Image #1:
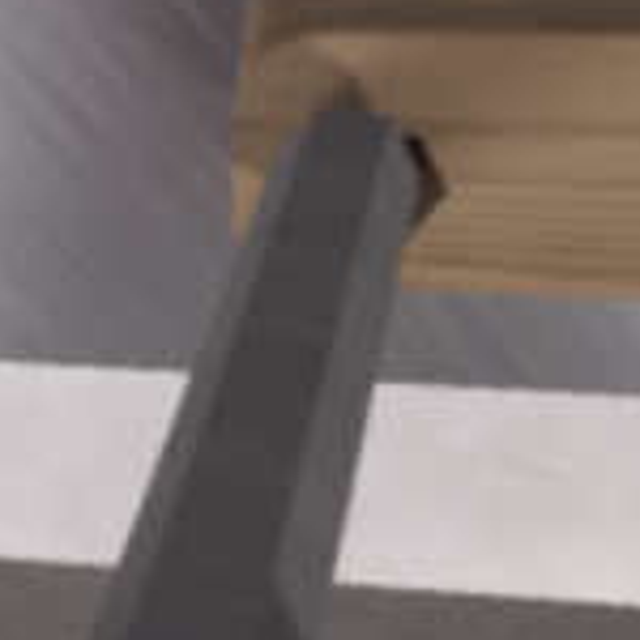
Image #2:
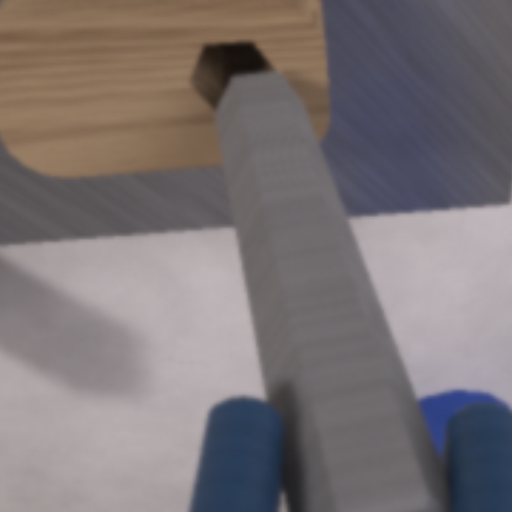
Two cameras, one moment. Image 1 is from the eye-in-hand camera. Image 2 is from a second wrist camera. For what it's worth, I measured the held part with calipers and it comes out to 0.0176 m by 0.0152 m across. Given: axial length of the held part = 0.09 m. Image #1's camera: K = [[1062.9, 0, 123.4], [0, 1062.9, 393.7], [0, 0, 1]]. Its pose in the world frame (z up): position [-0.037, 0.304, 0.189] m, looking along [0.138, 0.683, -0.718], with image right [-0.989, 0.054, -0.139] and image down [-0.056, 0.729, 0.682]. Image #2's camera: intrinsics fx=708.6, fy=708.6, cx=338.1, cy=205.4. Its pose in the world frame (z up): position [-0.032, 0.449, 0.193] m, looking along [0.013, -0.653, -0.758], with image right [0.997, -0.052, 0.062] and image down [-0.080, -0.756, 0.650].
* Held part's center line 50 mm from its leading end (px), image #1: [257, 463]
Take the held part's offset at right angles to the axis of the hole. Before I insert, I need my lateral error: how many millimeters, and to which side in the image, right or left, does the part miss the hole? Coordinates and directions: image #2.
5 mm, right
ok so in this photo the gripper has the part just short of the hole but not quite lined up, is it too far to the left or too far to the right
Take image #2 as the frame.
too far to the right
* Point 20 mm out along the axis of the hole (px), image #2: [228, 138]
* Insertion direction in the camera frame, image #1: [0.14, -0.68, 0.72]
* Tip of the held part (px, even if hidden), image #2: [258, 106]
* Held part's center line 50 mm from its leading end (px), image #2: [307, 279]
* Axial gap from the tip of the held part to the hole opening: 2 mm
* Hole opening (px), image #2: [234, 78]
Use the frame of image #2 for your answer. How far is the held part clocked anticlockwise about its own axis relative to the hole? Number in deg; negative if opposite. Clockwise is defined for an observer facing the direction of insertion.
-2
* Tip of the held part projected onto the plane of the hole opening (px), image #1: [346, 153]
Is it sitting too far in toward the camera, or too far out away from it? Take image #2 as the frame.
Too far out away from it
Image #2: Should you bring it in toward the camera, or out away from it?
In toward the camera
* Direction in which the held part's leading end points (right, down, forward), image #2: [-0.23, -0.60, 0.77]
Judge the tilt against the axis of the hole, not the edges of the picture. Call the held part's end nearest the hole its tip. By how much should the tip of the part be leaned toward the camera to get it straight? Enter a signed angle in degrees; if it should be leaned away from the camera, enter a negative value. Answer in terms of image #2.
4°
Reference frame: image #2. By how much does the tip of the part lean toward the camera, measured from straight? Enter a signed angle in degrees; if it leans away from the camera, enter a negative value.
-4°
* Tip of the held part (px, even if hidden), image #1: [346, 163]
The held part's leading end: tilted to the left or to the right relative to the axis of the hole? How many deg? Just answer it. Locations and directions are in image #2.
Left, 9°
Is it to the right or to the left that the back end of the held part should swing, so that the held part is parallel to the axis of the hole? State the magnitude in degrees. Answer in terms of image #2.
Left, 9°
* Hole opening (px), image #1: [376, 190]
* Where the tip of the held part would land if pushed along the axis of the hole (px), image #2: [258, 99]
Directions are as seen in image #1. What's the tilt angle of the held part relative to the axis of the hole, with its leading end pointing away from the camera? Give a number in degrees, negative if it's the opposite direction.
-1
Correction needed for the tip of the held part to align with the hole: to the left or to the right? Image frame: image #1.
Right
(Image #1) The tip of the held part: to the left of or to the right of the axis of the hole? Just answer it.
Left
